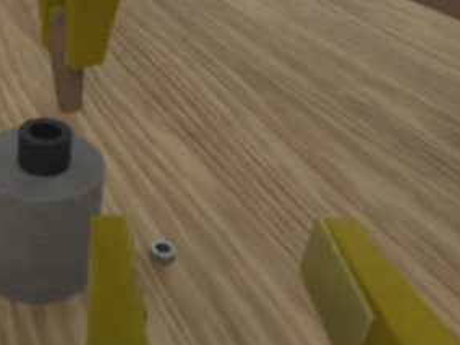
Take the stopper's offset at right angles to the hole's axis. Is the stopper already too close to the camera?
No

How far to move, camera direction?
4.0 mm toward the camera.

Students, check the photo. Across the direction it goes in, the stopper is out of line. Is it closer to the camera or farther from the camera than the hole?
Farther

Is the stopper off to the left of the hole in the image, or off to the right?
It's off to the right.

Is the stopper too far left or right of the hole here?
right

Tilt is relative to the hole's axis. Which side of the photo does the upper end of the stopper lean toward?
The left.

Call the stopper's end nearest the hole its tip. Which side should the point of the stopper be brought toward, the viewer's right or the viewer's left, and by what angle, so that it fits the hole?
The viewer's left, 6.0°
